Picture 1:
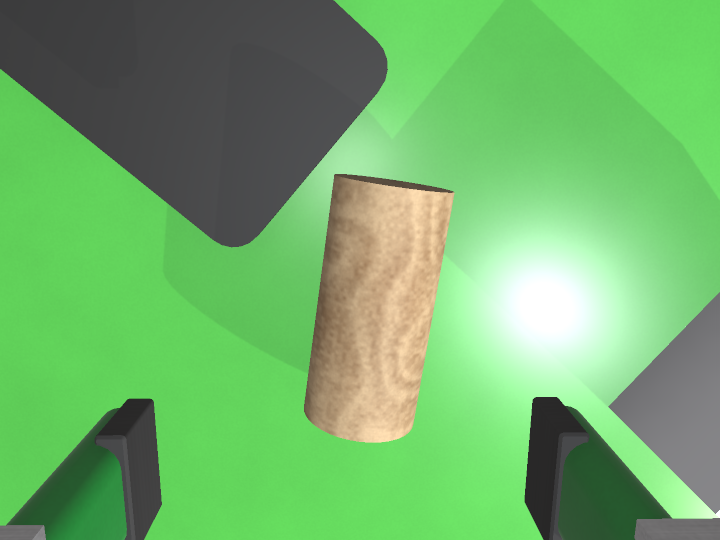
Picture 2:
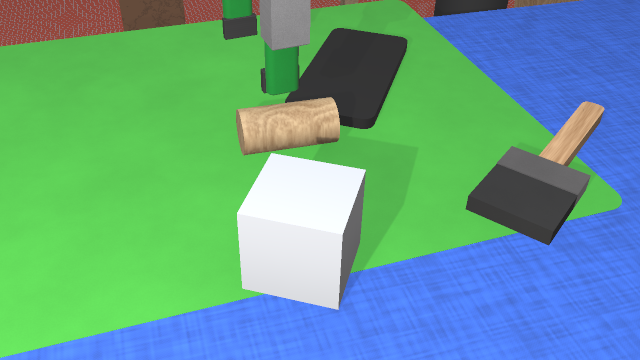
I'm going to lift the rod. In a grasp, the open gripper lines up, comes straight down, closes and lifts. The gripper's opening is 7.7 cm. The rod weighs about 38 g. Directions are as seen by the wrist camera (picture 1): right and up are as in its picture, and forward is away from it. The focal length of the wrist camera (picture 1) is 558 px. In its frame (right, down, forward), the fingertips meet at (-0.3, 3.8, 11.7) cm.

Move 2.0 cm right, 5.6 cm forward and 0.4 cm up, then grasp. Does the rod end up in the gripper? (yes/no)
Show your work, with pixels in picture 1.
Open fingertips: (290, 381) and (539, 380)
Their height above the table: 1.5 cm
Way in: clear.
The fingers overlap it by 1.9 cm from their tips.
Width at the pads: 3.3 cm
Once gripped, the pads press on it head-on.
Weight: about 38 g
Center of mass: (375, 303), 2.8 cm horizontally from the middle of where it's gripped
The pads can hold that.
Answer: yes
